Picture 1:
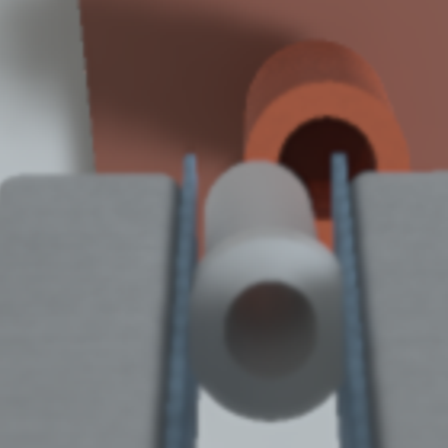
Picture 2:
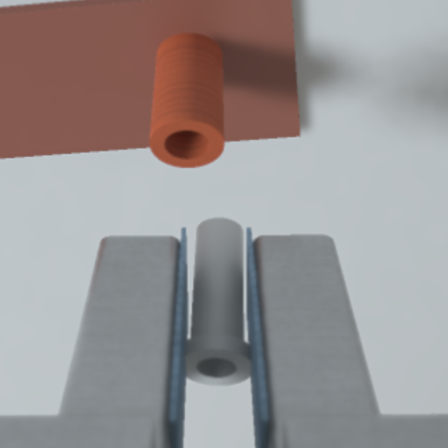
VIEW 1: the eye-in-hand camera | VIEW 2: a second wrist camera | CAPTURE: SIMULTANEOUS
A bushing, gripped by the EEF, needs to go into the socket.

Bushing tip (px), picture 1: x=257, y=216
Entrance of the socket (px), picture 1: x=327, y=168
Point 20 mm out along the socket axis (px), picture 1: x=340, y=238
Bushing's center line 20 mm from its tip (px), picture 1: x=270, y=326
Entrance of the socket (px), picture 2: x=186, y=145
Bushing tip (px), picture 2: x=219, y=232
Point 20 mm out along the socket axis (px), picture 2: x=183, y=251
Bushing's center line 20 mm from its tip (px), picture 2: x=216, y=364
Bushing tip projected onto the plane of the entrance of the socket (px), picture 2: x=218, y=146
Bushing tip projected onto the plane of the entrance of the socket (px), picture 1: x=257, y=161

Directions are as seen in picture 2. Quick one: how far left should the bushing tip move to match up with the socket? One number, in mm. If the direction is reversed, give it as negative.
+5.6

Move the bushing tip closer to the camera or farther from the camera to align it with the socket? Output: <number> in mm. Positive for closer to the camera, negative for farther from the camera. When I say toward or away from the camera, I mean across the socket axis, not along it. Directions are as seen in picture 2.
+0.4

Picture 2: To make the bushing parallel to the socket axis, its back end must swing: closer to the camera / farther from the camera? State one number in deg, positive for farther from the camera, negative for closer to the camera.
+2.6

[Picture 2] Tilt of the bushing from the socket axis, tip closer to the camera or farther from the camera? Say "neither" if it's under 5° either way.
neither
